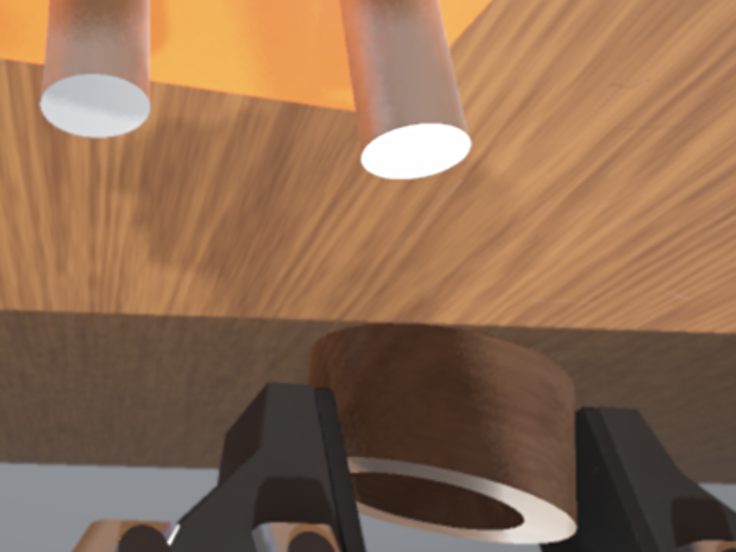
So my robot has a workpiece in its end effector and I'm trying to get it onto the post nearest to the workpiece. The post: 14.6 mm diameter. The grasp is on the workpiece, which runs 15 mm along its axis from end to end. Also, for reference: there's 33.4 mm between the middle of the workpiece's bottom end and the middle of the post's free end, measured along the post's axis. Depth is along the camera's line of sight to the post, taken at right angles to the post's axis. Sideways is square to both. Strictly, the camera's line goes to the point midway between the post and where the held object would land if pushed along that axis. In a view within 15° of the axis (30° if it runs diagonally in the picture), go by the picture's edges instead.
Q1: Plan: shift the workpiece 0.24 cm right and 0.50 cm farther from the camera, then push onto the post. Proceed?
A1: No. Swing the workpiece's tail end 12° right and 7° farther from the camera, pivoting on its leading end. Then make that move, and guide it straight on.
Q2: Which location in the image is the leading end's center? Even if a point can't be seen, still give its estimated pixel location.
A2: (434, 374)
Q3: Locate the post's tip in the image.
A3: (414, 152)
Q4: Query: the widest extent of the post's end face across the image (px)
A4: 108
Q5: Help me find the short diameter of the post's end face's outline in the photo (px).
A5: 50
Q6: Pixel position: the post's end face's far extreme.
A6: (418, 176)
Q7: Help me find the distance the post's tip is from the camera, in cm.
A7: 12.1 cm
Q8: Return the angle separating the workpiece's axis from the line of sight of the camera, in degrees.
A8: 68
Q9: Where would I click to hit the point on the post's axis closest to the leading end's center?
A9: (456, 382)
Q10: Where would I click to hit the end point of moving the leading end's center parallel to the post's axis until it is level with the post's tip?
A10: (394, 138)
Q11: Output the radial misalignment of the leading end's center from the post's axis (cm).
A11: 0.55
